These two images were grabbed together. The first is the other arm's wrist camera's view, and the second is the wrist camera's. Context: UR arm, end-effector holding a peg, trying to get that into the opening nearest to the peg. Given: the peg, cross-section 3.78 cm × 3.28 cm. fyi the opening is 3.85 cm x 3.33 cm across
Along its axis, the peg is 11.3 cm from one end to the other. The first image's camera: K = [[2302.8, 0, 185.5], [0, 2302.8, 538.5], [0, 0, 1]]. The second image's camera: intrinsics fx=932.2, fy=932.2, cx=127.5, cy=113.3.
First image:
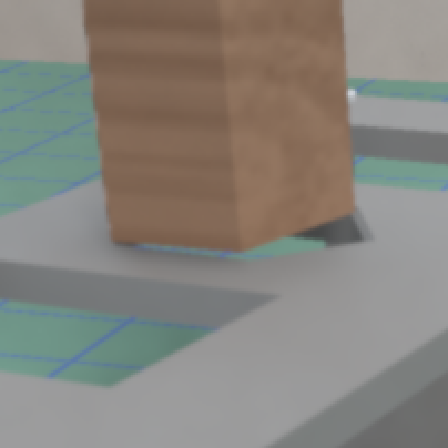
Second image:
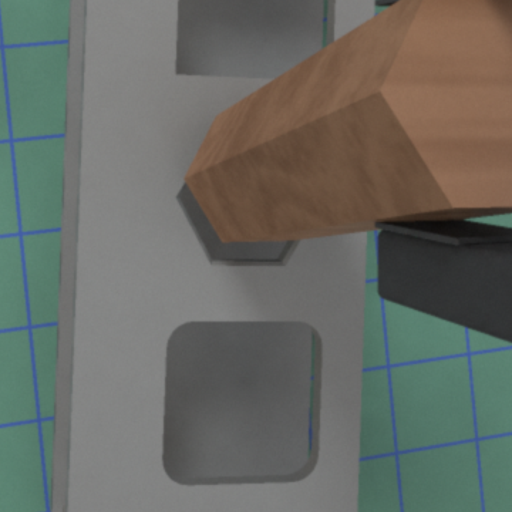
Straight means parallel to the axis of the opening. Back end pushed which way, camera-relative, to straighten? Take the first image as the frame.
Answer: Away from the camera.

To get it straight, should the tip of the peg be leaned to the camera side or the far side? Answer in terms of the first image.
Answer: Lean it 9° to the camera side.

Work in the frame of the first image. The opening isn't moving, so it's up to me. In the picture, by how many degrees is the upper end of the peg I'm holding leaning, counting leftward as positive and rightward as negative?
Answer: 5°

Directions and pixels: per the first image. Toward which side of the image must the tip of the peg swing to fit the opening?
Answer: Left

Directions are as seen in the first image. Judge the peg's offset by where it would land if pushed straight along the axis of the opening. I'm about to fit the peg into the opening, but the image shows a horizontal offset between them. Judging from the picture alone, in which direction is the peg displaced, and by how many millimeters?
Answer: Left, 2 mm.

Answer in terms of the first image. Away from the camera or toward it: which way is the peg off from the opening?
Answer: toward

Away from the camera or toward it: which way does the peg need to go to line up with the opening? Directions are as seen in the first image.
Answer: away

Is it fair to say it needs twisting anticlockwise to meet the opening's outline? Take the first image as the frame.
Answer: No
